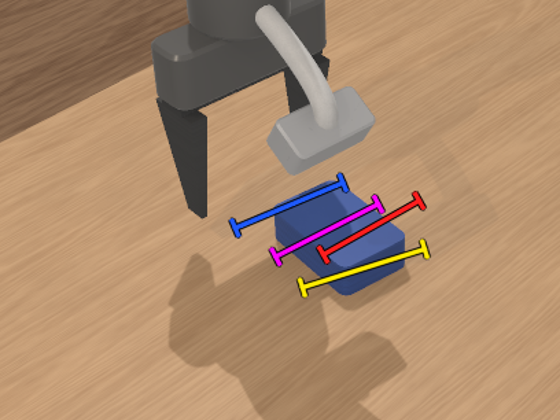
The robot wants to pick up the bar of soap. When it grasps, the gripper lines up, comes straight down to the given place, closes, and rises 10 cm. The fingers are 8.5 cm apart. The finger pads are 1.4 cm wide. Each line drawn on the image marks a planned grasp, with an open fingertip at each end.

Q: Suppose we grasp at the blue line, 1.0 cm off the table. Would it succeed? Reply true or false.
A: false
